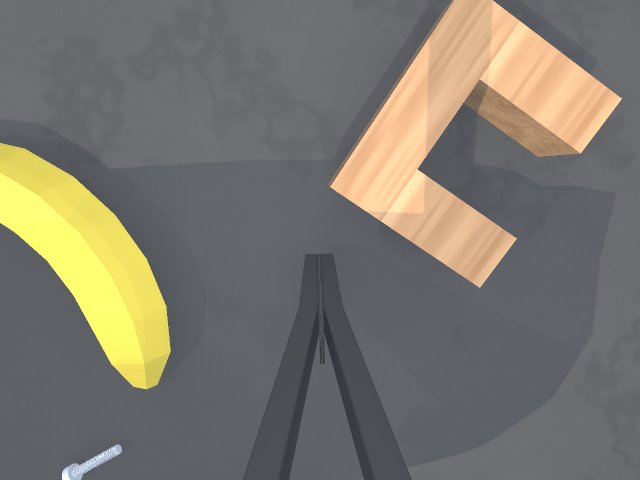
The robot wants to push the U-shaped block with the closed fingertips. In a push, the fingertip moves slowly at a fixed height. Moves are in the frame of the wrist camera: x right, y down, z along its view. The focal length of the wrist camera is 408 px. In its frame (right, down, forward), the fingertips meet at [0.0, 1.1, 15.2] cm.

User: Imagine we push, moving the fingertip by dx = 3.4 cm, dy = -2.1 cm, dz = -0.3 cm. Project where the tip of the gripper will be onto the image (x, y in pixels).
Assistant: [411, 212]

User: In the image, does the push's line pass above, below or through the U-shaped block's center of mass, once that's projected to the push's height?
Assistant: Below it

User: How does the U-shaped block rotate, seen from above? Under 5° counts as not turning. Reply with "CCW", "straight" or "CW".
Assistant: CCW

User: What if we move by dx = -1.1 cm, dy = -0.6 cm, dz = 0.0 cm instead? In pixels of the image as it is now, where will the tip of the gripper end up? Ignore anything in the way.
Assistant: [289, 252]
